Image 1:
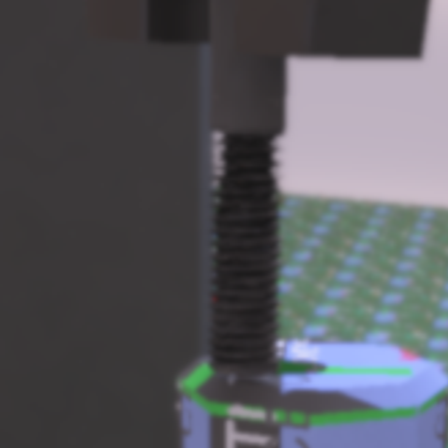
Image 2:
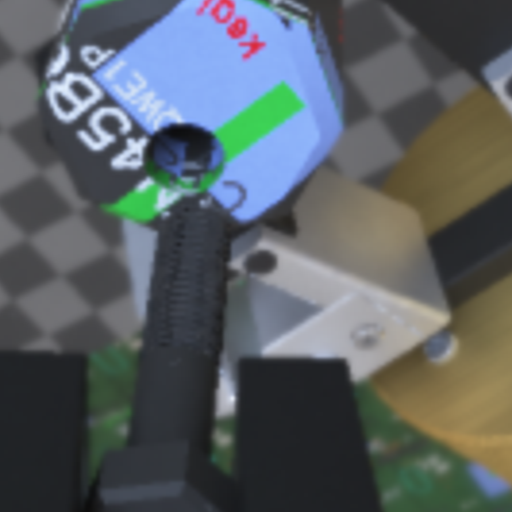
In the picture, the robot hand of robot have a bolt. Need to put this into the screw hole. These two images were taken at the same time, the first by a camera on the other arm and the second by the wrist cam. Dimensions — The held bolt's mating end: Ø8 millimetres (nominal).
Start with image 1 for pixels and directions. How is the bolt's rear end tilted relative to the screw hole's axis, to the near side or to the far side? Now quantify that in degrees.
far side, 1°
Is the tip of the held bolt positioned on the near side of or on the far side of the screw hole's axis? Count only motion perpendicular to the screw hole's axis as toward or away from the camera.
near side
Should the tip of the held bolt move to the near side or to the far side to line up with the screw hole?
far side
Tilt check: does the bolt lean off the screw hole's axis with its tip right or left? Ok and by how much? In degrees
left, 1°
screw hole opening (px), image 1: (289, 366)
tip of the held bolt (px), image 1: (243, 368)
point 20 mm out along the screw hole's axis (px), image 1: (290, 185)
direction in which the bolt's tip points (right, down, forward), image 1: [-0.04, 0.95, 0.30]
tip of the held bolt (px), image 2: (194, 233)
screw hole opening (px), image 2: (184, 158)
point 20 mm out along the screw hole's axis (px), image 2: (167, 272)
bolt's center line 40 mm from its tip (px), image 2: (164, 489)
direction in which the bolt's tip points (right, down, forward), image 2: [0.09, -0.56, 0.82]
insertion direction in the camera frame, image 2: [0.10, -0.58, 0.81]
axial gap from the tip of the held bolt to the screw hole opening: 1.3 mm
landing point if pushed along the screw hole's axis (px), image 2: (195, 226)
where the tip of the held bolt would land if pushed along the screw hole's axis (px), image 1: (243, 380)
